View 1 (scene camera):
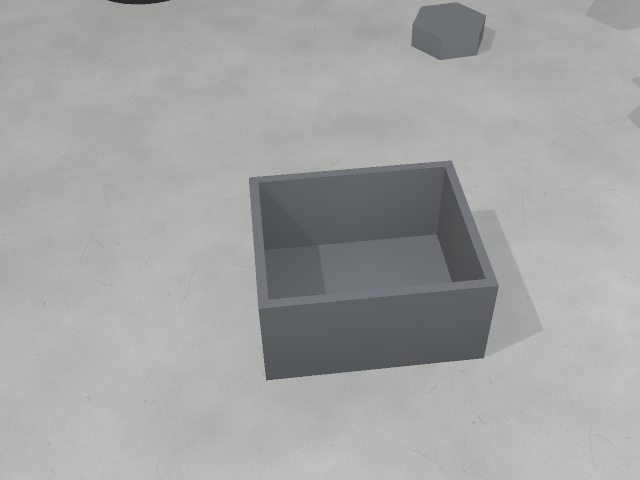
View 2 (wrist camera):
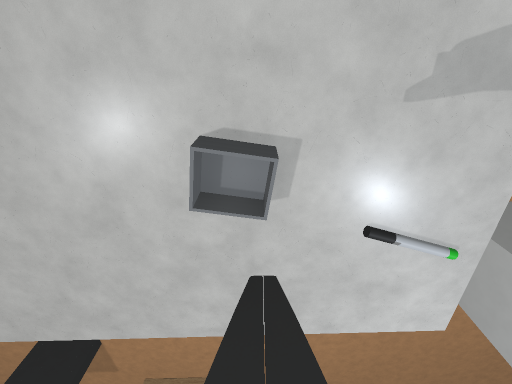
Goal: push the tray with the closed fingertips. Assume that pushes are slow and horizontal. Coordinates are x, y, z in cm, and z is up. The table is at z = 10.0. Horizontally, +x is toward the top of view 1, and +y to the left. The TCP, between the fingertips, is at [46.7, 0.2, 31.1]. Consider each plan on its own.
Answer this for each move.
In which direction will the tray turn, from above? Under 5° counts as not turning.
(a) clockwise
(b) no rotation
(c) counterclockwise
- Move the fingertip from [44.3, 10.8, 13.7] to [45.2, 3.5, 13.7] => a
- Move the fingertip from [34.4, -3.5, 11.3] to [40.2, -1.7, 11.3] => c
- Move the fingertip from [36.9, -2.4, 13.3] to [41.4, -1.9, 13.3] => c
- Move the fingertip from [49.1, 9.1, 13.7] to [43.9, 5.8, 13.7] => c
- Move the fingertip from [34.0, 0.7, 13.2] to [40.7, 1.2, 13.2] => c
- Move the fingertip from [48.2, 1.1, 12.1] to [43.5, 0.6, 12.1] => a
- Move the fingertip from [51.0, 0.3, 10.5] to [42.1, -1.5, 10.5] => a
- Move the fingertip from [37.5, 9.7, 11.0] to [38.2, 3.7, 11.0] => c
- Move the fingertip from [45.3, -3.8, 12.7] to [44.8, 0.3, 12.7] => c
